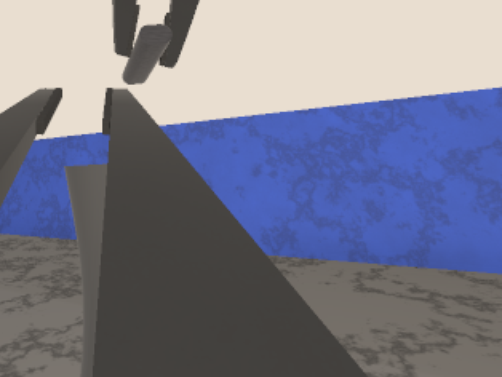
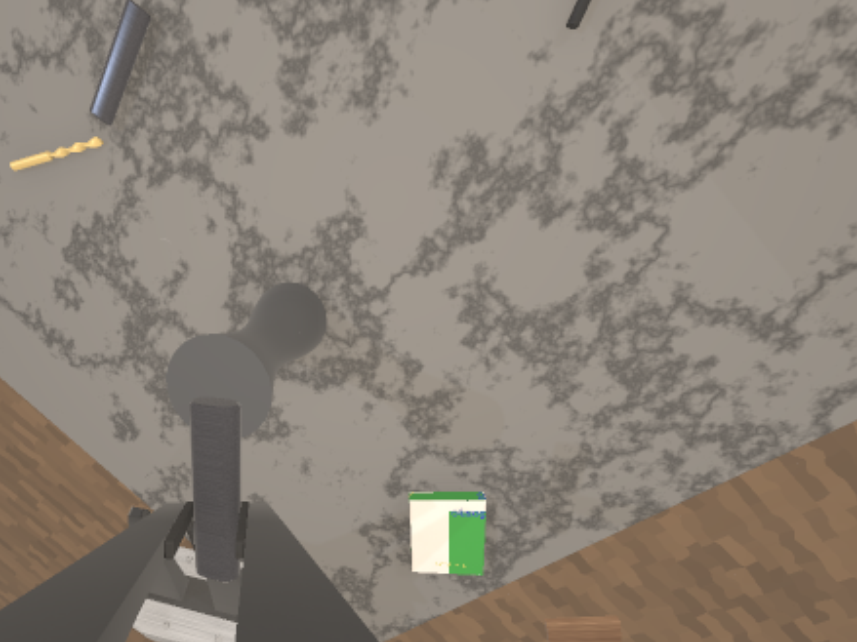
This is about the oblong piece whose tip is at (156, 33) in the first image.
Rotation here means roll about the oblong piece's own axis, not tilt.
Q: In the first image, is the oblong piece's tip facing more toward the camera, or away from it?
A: Toward
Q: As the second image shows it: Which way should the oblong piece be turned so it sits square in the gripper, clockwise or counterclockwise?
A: Counterclockwise
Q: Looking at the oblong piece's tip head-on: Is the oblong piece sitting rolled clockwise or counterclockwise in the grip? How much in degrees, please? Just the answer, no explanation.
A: Counterclockwise, 19°
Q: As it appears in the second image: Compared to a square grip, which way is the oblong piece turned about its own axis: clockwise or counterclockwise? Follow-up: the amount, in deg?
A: Clockwise, 19°
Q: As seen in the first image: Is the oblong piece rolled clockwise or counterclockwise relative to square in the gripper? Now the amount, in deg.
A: Counterclockwise, 19°
